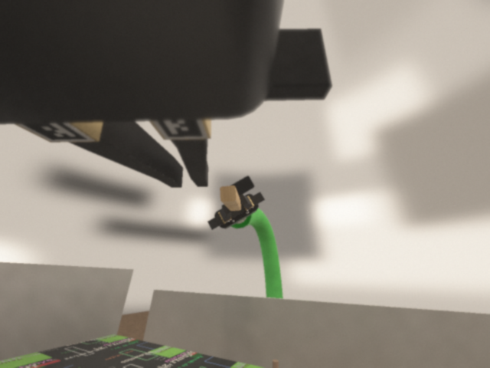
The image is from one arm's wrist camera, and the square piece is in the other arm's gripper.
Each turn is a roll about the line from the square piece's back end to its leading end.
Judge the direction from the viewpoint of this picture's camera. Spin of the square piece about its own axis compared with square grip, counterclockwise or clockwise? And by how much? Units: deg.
25 deg clockwise

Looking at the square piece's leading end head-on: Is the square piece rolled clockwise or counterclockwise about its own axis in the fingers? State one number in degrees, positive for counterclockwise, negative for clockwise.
-25

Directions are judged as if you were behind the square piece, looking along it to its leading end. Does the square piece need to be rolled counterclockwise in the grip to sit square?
no
